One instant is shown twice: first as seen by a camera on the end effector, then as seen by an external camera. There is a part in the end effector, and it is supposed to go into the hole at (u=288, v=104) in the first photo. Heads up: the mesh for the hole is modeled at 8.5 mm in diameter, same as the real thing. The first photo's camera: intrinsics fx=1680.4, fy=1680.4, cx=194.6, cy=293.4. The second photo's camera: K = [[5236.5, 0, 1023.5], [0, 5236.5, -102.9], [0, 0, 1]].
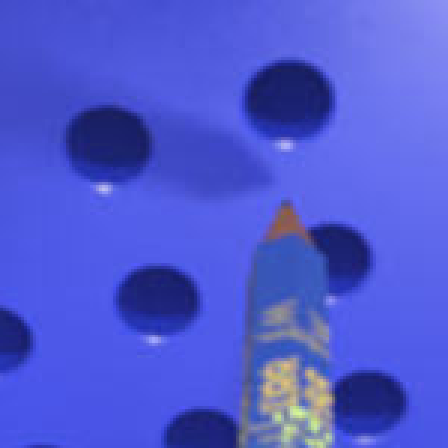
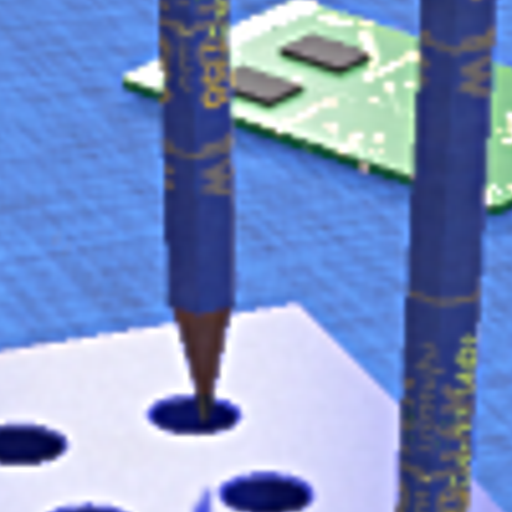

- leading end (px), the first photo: (286, 202)
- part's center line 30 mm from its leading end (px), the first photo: (285, 365)
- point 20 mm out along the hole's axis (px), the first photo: (300, 195)
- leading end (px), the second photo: (205, 420)
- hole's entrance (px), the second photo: (194, 414)
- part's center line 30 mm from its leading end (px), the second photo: (197, 140)
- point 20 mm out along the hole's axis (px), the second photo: (200, 231)
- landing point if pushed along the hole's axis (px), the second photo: (204, 454)
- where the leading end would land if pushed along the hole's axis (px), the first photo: (284, 185)
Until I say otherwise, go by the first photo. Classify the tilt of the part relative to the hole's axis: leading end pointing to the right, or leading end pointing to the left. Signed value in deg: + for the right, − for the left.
+3.2
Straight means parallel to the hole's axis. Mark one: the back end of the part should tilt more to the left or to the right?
right
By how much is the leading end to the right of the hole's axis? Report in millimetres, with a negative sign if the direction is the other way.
-1.4
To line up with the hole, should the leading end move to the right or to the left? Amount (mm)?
right, 1.4 mm
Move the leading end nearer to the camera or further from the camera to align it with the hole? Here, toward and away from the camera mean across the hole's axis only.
nearer
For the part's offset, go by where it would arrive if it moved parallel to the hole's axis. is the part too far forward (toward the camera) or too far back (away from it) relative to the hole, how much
too far back, 8.6 mm
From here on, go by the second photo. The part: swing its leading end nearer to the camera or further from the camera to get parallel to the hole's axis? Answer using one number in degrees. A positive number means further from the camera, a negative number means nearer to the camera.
-0.6
